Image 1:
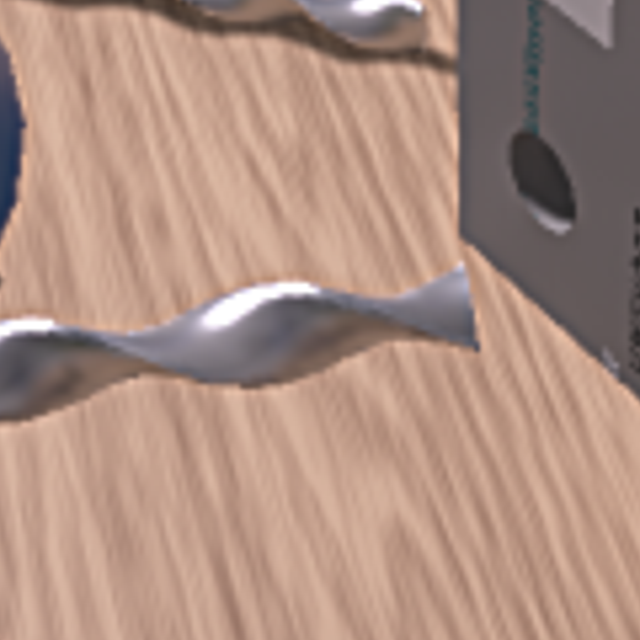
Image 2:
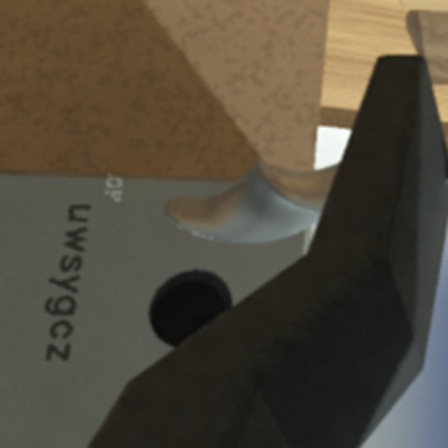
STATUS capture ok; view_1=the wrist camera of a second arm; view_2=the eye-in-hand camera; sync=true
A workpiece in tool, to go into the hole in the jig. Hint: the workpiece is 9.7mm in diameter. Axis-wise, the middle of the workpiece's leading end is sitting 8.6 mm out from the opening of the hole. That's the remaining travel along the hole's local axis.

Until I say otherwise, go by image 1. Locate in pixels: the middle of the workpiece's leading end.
(471, 307)
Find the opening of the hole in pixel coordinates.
(541, 181)
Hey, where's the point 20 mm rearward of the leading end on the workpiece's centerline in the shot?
(261, 336)
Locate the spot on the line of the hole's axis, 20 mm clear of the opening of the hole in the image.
(364, 267)
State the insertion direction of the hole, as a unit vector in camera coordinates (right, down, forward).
[0.82, -0.42, 0.40]
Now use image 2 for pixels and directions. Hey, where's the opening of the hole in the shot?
(191, 308)
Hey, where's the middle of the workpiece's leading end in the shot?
(198, 215)
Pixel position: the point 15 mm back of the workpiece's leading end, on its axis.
(261, 201)
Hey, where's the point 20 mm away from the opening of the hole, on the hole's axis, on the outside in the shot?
(192, 301)
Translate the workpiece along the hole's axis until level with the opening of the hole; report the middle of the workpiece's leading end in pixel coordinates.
(197, 222)
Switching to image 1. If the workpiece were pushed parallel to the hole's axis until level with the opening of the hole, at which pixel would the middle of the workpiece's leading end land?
(543, 271)
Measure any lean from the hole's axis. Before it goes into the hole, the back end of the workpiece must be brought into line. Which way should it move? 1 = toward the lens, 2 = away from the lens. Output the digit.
1
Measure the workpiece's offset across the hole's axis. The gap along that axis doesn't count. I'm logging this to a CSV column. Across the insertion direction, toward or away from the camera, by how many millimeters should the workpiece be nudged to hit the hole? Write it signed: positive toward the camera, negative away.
8
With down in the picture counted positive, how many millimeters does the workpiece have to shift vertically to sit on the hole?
-8 mm
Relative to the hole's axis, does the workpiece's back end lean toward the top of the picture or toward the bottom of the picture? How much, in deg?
18° up
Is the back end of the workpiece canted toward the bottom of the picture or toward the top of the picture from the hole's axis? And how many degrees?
18° up
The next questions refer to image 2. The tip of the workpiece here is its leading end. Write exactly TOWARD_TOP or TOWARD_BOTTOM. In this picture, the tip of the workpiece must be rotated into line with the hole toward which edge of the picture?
TOWARD_TOP
